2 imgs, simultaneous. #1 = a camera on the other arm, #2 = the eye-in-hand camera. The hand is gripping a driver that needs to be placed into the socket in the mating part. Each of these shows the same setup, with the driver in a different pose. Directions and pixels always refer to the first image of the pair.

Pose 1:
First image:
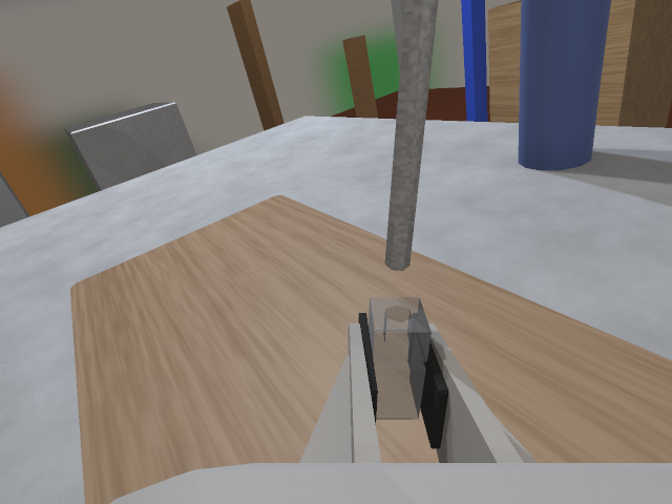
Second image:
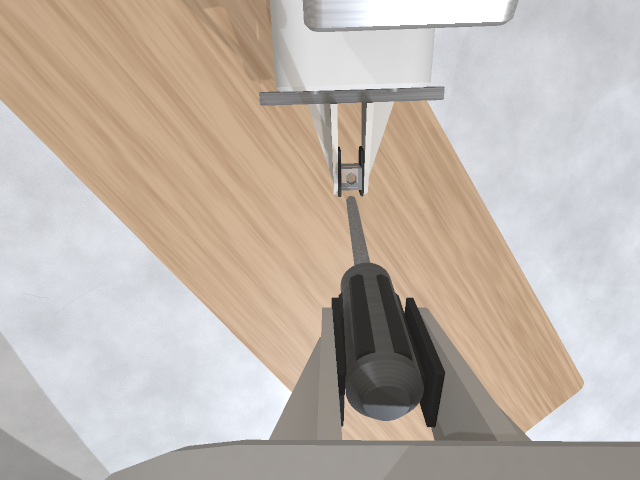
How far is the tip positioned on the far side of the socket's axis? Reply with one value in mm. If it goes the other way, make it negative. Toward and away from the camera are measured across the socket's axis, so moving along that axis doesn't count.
9.2
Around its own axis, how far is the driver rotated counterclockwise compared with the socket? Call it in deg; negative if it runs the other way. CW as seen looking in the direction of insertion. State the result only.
21

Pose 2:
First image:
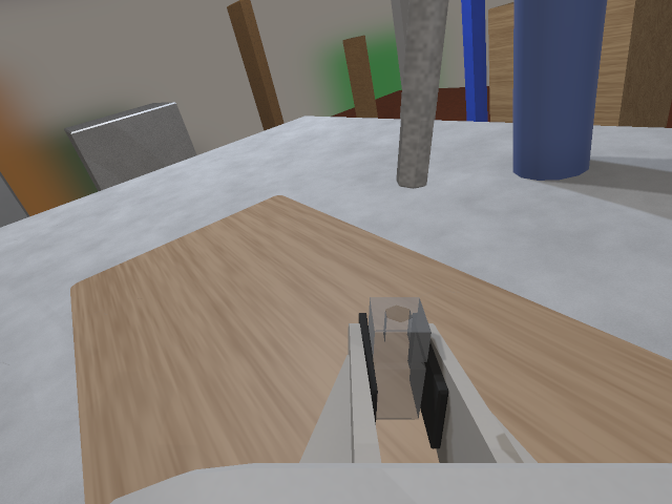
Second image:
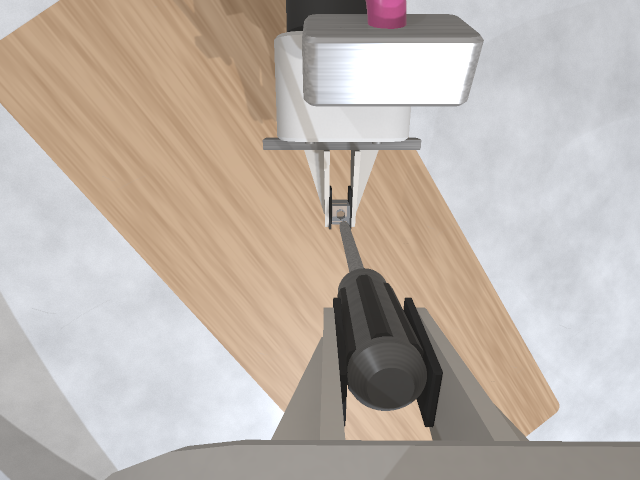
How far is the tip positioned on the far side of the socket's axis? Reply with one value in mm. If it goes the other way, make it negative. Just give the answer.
0.0
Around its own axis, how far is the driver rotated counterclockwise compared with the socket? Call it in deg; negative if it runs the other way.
0

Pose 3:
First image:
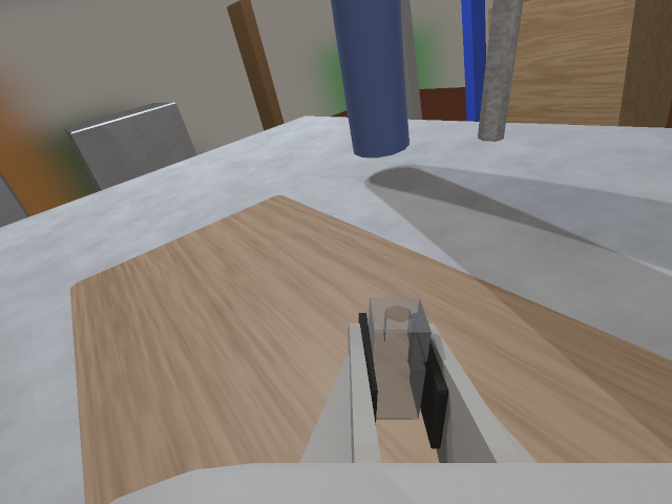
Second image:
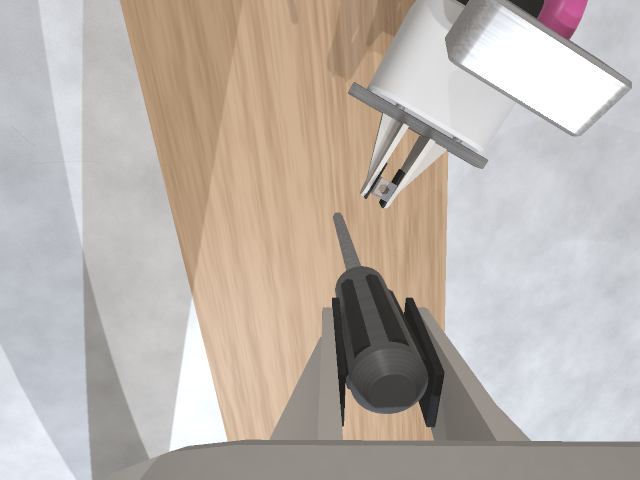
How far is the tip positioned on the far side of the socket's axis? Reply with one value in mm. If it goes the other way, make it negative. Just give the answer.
26.5
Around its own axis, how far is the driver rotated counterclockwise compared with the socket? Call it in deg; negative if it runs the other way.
4

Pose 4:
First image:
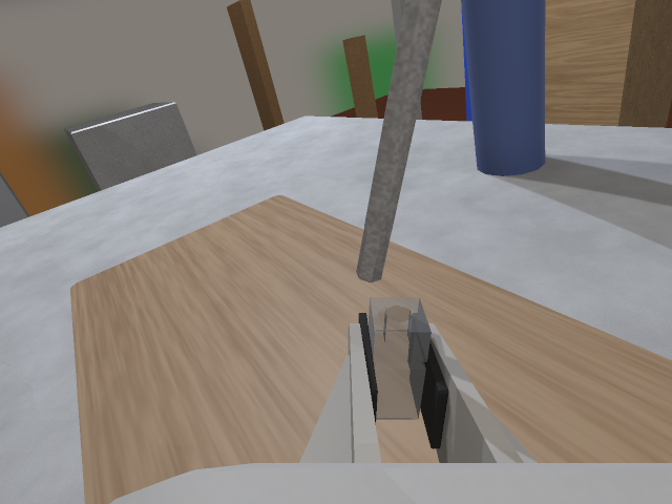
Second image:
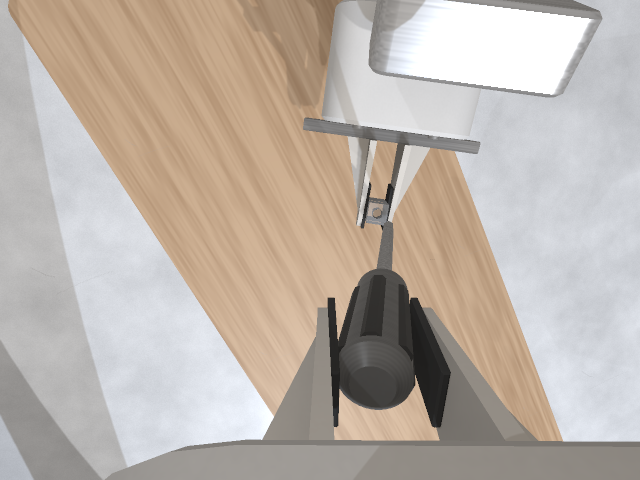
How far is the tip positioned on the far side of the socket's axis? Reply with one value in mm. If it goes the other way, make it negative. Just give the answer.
3.0
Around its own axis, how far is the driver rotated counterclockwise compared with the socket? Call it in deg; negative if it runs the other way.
8

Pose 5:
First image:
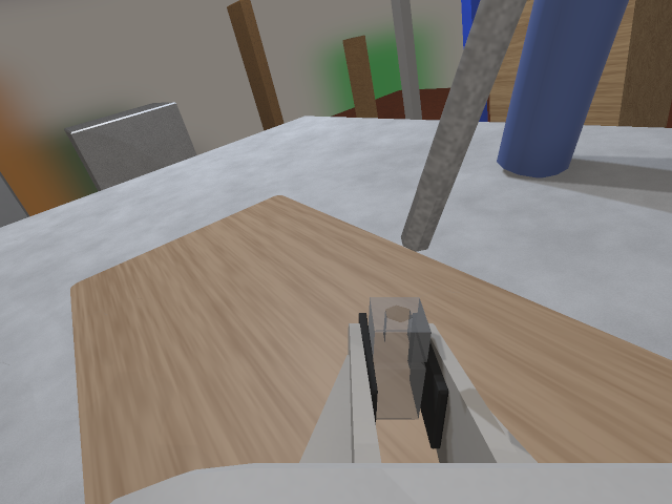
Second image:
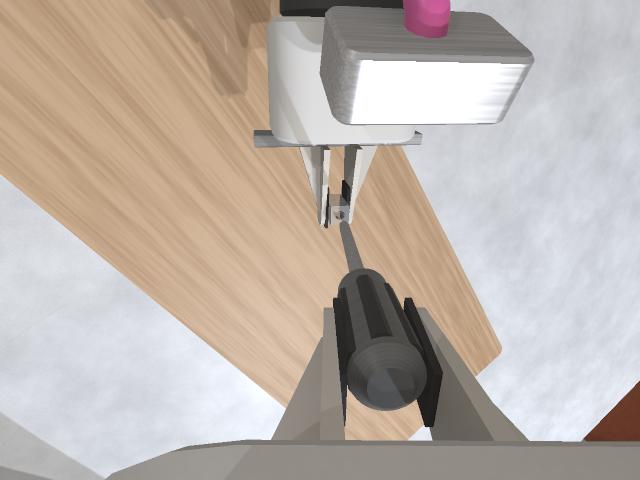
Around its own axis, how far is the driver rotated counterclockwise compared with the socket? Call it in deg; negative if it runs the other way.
0

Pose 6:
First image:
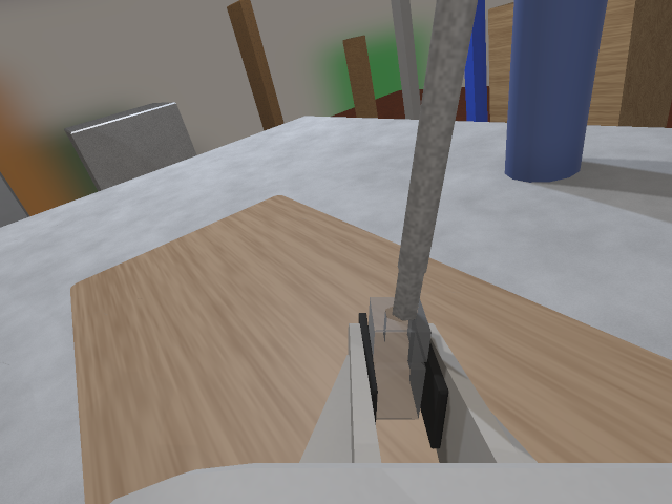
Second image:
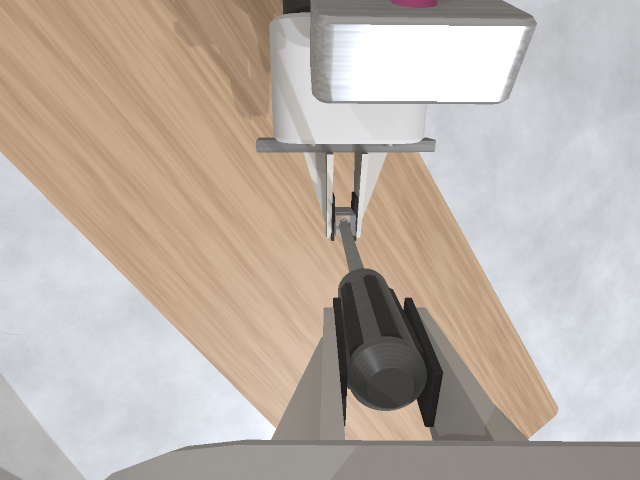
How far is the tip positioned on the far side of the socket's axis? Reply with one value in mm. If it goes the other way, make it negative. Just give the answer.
-0.2
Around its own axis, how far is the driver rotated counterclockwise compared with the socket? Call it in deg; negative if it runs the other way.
-15
